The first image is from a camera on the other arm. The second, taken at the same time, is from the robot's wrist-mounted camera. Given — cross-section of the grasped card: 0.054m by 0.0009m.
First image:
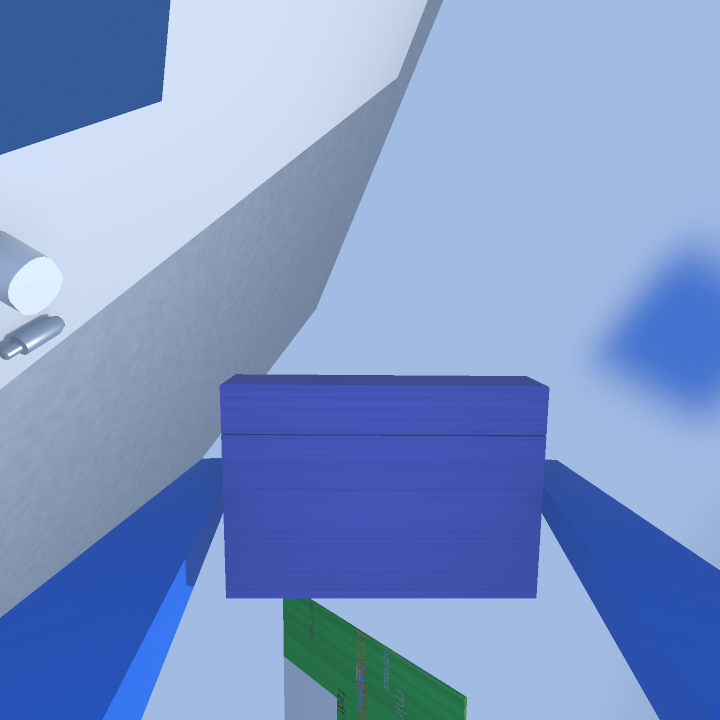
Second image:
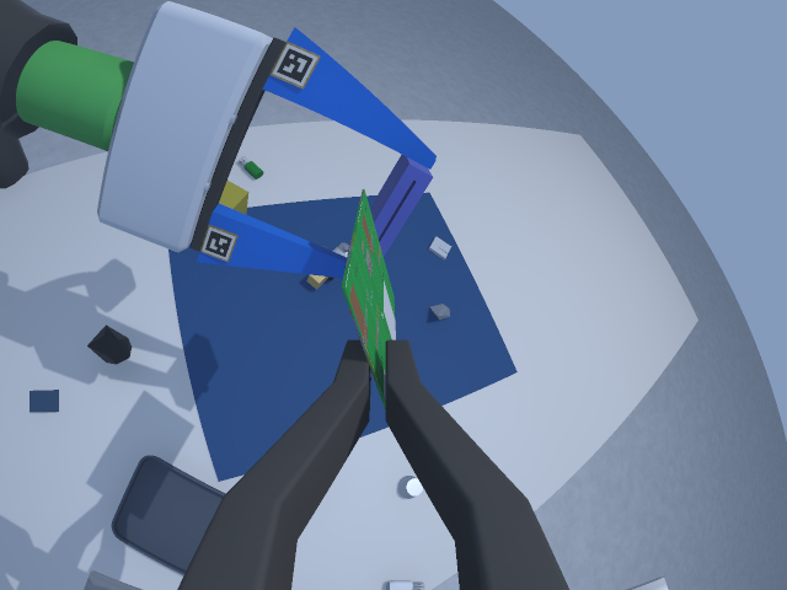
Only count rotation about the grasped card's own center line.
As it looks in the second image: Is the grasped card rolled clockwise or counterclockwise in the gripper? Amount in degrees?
counterclockwise, 14 deg

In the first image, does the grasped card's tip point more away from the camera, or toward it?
toward

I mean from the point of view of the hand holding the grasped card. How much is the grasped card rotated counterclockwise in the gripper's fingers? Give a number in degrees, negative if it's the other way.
14

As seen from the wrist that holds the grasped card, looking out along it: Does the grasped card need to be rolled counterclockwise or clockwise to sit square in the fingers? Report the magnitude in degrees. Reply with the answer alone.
clockwise, 14 deg

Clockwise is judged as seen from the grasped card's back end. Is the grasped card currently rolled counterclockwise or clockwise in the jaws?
counterclockwise
